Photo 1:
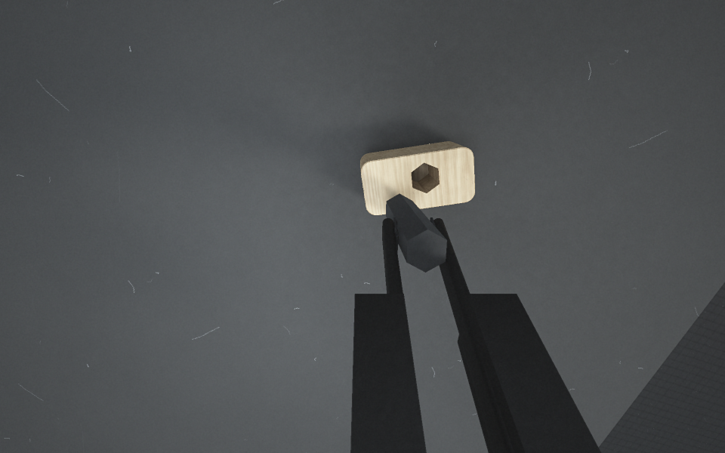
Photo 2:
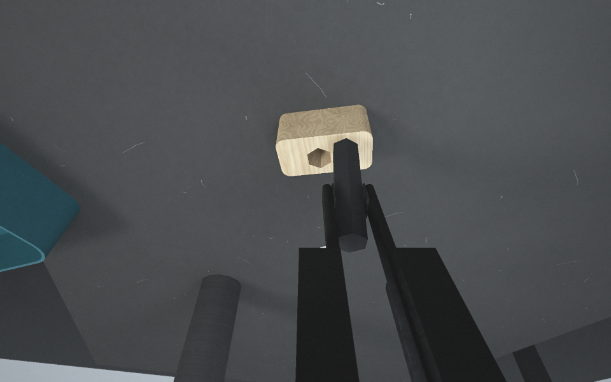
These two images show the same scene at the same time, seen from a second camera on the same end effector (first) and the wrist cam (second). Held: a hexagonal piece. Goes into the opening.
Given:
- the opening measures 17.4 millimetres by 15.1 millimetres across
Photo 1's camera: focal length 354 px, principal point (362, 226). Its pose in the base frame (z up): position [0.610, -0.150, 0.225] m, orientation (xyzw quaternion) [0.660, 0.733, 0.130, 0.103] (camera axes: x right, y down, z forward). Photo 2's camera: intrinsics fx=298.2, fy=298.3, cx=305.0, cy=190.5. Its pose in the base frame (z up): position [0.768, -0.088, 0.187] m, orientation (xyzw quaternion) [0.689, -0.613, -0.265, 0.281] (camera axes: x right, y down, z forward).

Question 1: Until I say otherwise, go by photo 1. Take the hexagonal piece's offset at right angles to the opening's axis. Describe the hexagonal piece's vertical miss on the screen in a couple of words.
Too far down
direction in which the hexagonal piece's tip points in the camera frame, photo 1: [-0.05, -0.28, 0.96]
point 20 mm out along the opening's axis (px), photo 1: (432, 186)
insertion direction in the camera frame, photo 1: [-0.02, -0.33, 0.94]
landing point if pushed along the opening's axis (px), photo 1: (397, 204)
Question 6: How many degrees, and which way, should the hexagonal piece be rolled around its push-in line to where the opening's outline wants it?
8° counterclockwise.
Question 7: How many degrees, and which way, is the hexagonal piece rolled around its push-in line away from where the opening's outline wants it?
8° clockwise.
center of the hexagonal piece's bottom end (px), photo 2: (345, 148)
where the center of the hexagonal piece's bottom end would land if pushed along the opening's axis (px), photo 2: (344, 140)
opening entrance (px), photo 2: (319, 158)
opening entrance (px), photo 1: (425, 178)
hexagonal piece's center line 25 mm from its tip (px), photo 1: (407, 220)
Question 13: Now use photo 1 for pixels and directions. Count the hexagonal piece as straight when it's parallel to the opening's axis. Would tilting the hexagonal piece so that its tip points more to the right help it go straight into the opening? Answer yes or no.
yes
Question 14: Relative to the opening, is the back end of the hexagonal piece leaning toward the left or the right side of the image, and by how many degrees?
Toward the right side, 2 degrees
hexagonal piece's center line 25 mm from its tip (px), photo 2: (346, 178)
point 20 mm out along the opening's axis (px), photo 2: (319, 178)
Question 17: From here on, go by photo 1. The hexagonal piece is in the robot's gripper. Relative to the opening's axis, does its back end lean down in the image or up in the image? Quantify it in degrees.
3° up
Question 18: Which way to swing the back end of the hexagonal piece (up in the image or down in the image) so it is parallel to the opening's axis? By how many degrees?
3° down
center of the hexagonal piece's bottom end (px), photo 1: (399, 208)
